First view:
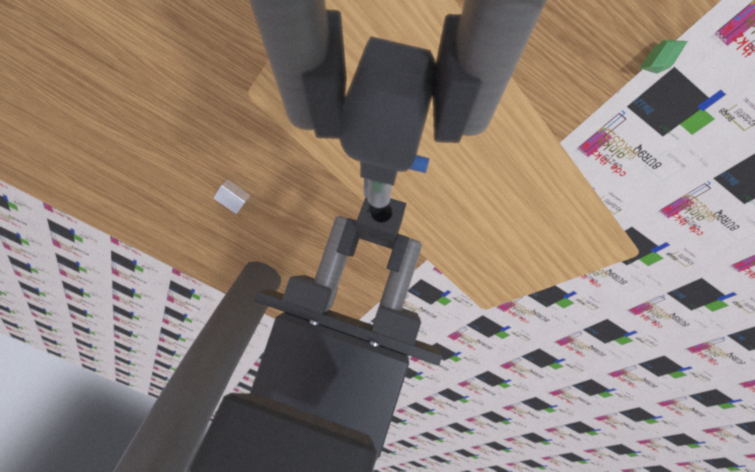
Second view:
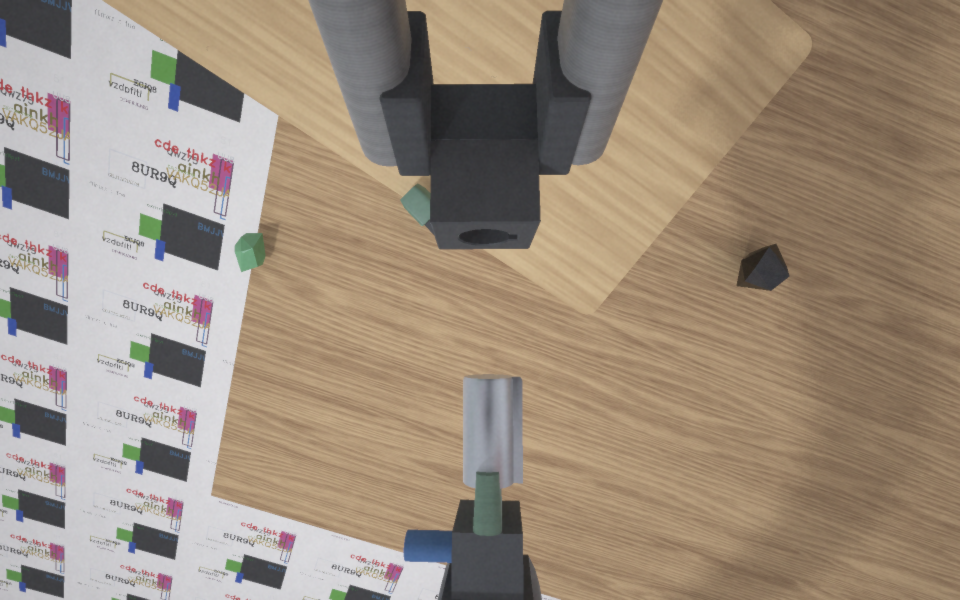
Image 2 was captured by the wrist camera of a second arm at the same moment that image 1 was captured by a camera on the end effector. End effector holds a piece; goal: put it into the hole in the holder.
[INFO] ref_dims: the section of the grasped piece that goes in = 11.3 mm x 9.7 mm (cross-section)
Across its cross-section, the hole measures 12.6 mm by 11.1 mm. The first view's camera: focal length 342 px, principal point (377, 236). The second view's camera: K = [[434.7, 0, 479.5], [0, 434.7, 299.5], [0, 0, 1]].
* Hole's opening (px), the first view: (381, 212)
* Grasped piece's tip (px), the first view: (378, 197)
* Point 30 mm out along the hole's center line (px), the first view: (383, 187)
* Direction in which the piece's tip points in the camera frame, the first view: [-0.05, 0.36, 0.93]
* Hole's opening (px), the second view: (484, 237)
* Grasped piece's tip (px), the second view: (488, 376)
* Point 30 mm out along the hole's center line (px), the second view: (486, 380)
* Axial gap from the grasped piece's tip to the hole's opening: 29 mm
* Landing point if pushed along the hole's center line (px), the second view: (486, 230)
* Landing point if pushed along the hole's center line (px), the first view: (378, 220)
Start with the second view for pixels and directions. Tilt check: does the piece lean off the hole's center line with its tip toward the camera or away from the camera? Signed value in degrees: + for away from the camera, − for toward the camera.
-5
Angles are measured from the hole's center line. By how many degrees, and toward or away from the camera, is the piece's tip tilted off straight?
5 degrees, toward the camera.
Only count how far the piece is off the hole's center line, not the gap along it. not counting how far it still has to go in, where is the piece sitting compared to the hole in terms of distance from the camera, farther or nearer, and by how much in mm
nearer, 5 mm
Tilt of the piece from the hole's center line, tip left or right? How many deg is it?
Right, 1°
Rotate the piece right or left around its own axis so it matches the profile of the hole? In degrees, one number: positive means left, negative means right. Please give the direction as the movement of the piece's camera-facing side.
-3
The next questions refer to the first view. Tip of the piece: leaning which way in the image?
Left
